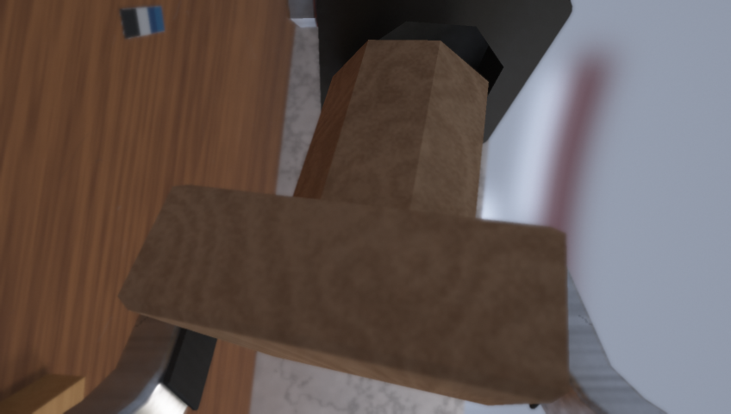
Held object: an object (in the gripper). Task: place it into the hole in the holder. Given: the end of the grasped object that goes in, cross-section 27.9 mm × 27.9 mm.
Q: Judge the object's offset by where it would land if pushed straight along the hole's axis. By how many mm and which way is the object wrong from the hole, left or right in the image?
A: 3 mm left

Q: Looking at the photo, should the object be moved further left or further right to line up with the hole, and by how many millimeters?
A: Further right, 3 mm

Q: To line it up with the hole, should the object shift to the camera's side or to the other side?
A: the other side

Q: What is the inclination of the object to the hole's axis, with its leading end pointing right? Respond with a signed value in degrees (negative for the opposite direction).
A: 12

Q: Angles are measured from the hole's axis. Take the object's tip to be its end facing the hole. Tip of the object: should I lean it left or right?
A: Left.

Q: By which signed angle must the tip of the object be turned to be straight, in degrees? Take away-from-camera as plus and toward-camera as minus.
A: -4°

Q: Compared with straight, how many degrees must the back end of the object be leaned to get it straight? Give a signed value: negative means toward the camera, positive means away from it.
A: +4°
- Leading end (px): [408, 102]
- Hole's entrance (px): [422, 84]
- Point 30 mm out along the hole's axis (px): [434, 222]
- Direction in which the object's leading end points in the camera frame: [0.21, -0.88, 0.43]
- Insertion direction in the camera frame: [0.00, -0.91, 0.42]
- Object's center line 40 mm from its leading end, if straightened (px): [422, 318]
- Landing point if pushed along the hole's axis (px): [407, 78]
